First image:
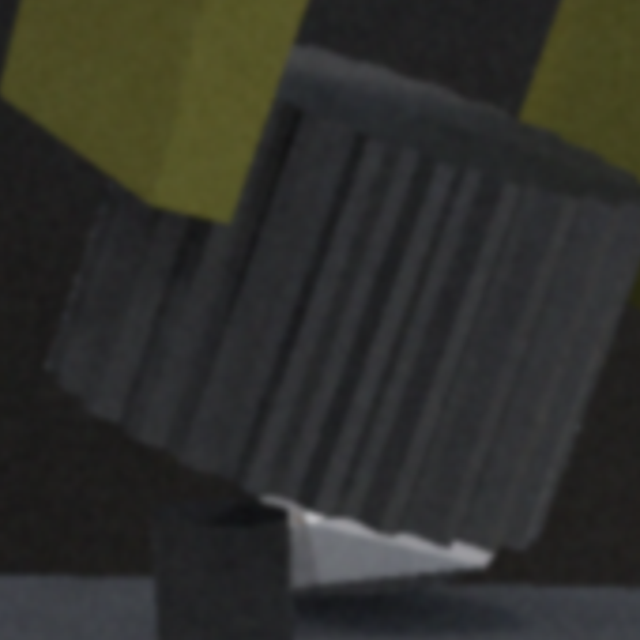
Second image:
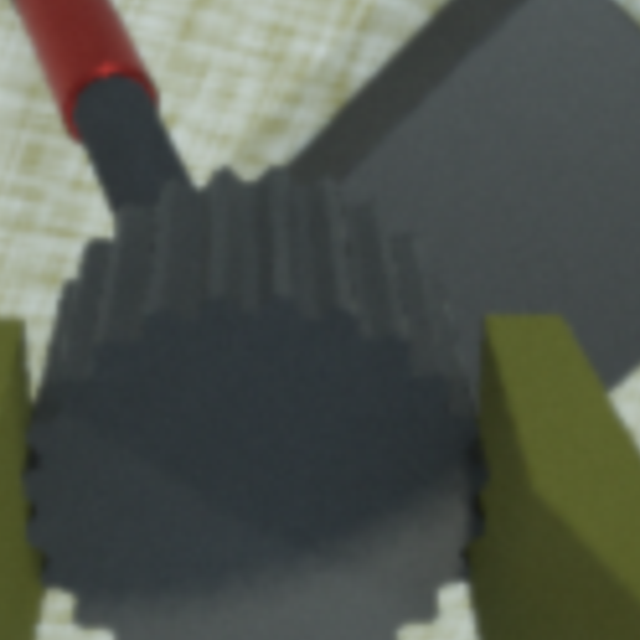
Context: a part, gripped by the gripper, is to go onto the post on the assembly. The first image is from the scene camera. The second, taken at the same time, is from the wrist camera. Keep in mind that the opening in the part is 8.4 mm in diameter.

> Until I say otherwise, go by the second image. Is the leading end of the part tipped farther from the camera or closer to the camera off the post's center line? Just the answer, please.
Farther

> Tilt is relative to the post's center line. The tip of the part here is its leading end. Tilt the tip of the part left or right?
Left

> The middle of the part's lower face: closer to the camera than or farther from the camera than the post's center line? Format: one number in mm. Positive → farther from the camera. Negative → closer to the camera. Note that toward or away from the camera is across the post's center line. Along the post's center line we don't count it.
-7

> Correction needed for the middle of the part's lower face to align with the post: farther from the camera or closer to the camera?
Farther
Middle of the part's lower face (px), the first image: (291, 444)
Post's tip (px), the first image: (221, 513)
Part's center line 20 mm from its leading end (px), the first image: (407, 119)
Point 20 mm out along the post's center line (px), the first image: (210, 177)
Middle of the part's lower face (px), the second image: (252, 352)
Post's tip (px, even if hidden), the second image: (237, 385)
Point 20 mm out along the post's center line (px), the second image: (320, 565)
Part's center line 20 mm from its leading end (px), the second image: (253, 503)
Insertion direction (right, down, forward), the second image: [-0.30, -0.61, 0.73]
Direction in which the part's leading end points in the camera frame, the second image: [-0.01, -0.47, 0.88]
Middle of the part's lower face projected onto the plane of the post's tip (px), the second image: (232, 308)
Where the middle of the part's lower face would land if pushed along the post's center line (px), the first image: (293, 536)

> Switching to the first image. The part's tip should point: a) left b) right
b

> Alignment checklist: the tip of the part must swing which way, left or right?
right

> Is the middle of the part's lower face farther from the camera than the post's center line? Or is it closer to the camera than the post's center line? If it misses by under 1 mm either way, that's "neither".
Closer
